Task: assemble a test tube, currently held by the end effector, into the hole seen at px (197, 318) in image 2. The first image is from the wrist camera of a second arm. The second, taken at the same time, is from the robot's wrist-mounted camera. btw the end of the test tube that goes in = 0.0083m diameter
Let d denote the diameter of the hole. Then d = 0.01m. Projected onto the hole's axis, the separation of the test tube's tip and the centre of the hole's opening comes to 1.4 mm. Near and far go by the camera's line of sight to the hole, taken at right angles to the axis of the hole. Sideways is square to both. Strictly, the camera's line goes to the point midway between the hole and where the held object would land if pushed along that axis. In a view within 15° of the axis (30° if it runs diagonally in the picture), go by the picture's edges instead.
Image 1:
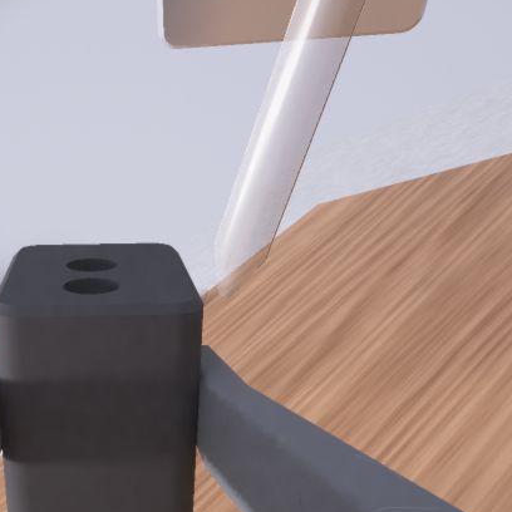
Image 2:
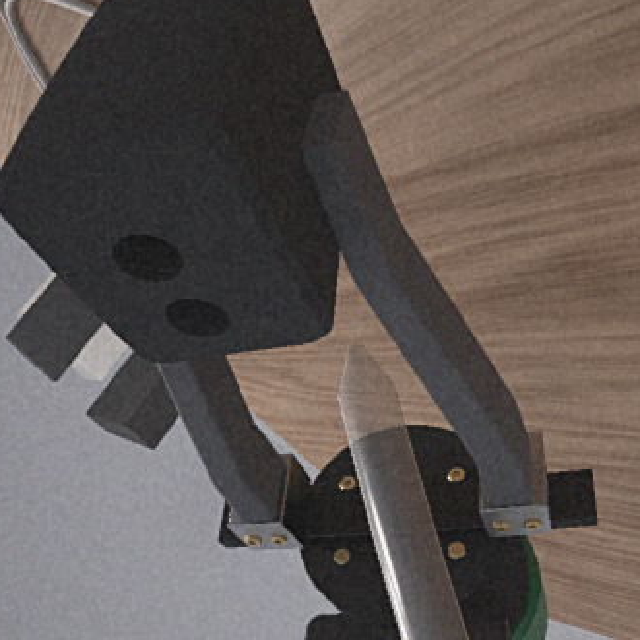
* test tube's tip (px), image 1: (224,294)
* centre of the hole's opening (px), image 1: (91,285)
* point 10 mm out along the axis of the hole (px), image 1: (90,229)
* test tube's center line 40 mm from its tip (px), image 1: (323,20)
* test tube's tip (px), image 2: (355,347)
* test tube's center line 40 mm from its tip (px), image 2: (427,614)
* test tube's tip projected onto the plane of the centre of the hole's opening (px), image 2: (356,339)
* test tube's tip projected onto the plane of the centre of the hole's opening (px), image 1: (224,303)

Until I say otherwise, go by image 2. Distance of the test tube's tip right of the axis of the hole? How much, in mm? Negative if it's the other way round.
24.0

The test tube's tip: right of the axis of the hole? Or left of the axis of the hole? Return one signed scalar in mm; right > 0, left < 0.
24.0

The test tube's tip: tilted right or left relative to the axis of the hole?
left
